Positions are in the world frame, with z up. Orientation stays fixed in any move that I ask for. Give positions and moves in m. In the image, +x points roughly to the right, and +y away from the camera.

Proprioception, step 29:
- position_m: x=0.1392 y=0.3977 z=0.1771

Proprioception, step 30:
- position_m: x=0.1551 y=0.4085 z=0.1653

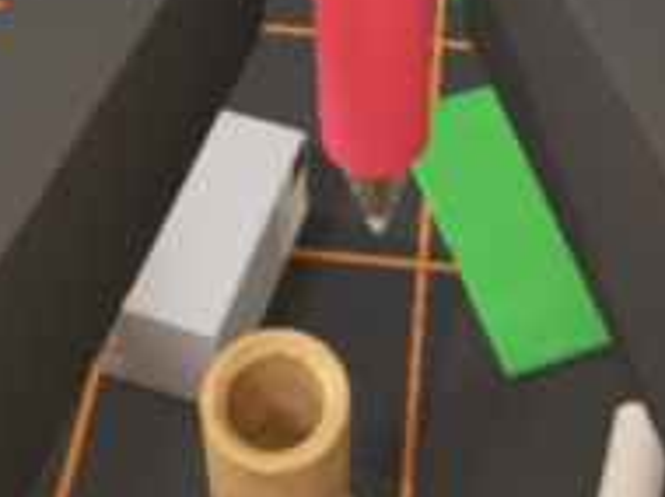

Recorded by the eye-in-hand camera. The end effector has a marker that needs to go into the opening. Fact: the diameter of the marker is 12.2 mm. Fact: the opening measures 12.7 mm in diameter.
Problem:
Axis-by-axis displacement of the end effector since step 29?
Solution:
x=0.0159 y=0.0108 z=-0.0118

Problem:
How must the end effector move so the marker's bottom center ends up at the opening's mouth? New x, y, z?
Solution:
x=0.1416 y=0.4005 z=0.1439
